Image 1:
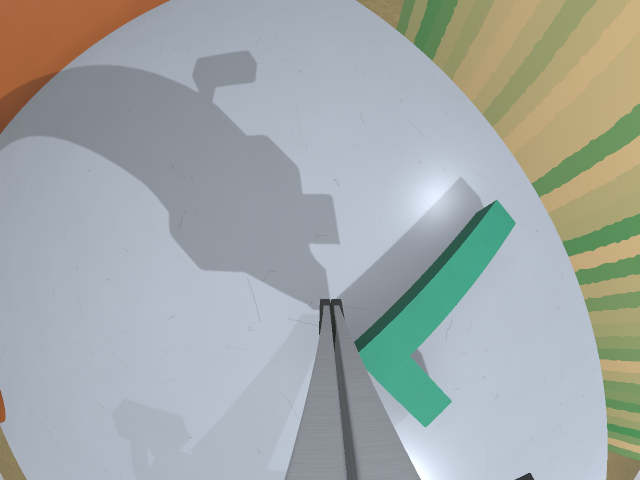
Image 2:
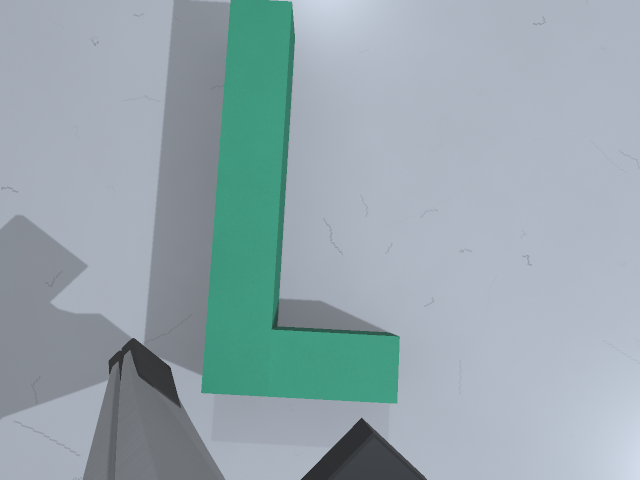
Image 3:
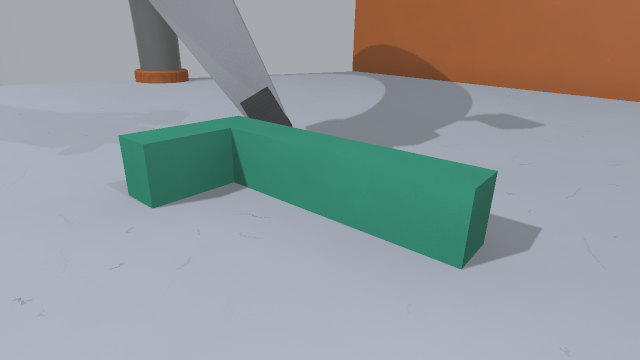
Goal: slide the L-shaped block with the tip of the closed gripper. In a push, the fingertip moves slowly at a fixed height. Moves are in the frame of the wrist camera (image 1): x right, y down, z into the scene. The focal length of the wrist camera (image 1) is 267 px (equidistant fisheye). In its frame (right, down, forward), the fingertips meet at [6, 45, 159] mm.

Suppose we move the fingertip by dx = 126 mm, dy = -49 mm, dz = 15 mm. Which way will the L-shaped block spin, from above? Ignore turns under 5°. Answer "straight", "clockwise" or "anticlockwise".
clockwise
